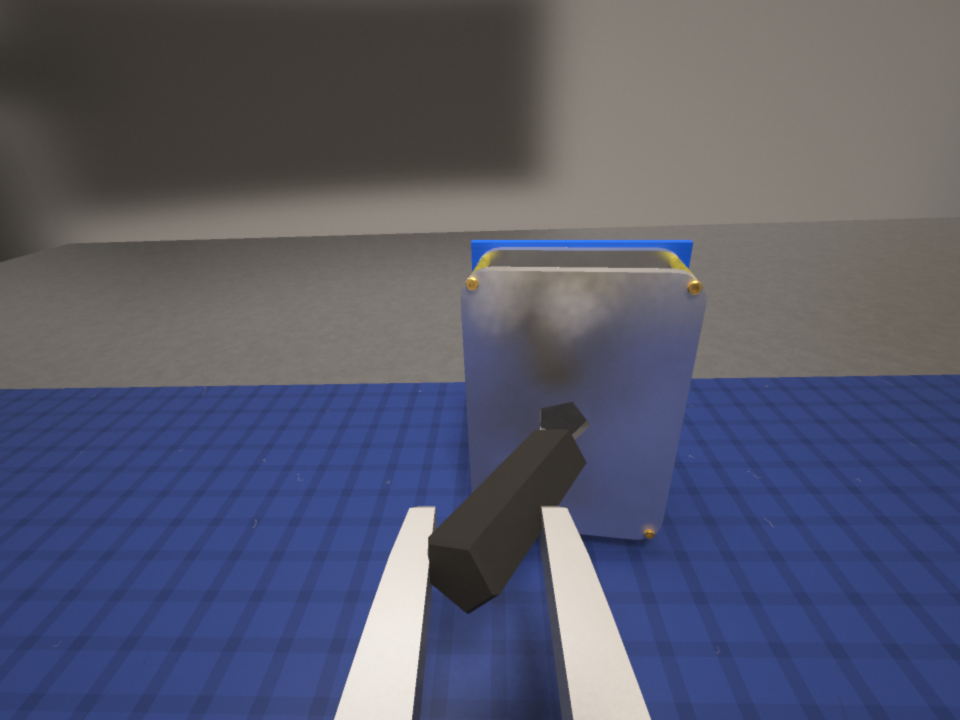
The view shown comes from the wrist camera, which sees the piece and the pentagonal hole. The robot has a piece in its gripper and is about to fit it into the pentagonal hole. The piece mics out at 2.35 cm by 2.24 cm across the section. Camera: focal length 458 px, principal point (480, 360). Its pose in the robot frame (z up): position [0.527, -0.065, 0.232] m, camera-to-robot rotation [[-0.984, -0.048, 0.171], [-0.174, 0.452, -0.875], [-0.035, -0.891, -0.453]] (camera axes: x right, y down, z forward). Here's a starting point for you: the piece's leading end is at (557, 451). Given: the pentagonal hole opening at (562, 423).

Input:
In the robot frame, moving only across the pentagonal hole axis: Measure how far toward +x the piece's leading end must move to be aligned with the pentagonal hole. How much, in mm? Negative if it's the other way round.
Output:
-2

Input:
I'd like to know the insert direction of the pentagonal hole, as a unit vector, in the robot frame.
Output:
[0.01, -1.00, 0.00]

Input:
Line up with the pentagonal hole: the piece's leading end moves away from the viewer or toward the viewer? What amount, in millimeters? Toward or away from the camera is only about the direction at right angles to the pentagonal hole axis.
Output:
away, 7 mm

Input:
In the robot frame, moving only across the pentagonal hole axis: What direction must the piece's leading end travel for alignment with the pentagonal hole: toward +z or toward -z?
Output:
-z

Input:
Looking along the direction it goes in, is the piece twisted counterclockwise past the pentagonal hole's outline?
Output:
No.

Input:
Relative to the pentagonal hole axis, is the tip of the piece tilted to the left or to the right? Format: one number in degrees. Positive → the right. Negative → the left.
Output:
19.6

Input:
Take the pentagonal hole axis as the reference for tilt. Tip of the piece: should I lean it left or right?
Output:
Left.

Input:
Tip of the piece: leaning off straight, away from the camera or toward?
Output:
Away

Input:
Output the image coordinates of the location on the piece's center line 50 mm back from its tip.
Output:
(500, 521)

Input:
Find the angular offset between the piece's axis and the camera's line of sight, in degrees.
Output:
33.9 degrees

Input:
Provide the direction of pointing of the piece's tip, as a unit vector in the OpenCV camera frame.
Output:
[0.49, -0.27, 0.83]

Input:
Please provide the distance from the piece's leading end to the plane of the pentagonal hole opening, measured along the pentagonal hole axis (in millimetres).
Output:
30 mm

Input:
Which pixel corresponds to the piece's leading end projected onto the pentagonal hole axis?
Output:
(562, 466)

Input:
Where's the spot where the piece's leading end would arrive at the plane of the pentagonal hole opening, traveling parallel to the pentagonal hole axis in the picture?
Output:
(558, 410)
